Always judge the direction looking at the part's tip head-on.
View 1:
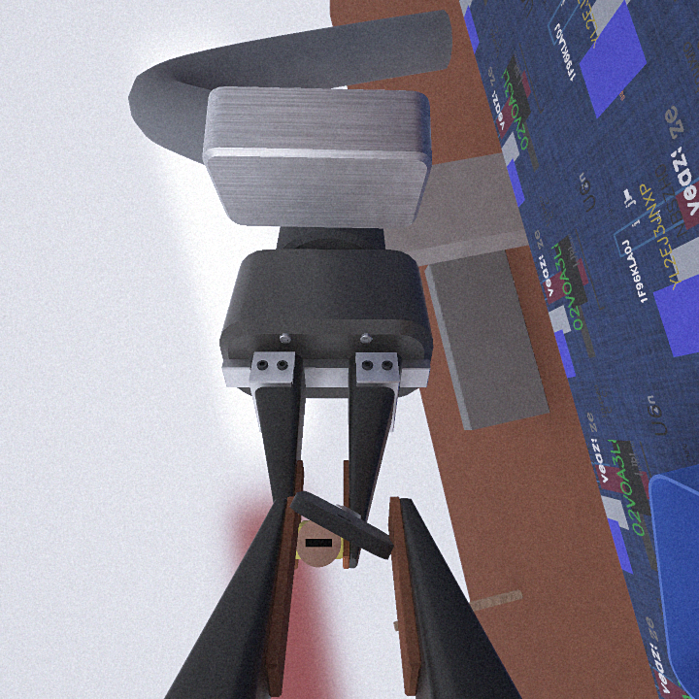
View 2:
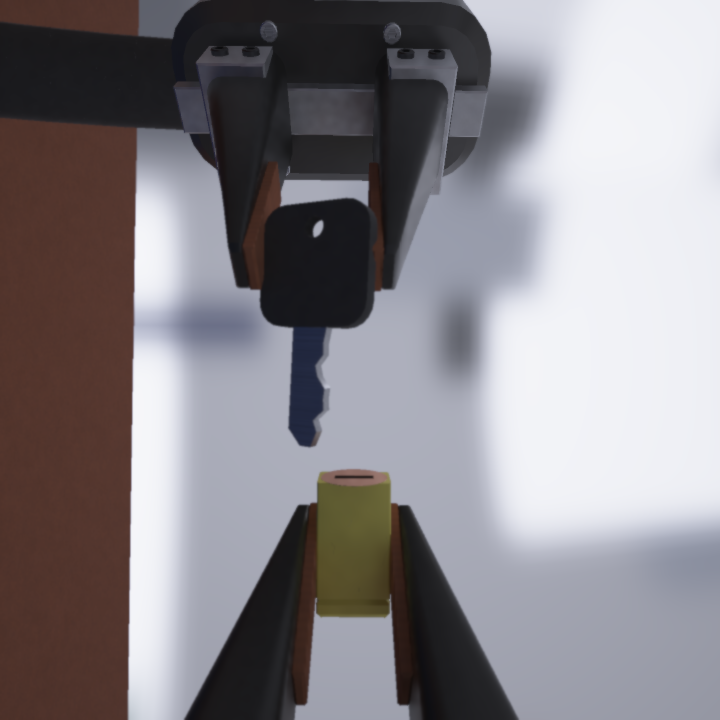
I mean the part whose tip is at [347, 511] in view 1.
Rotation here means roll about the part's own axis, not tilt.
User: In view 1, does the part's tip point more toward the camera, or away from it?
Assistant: Away
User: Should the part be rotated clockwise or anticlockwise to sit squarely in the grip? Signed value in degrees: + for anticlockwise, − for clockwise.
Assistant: -27
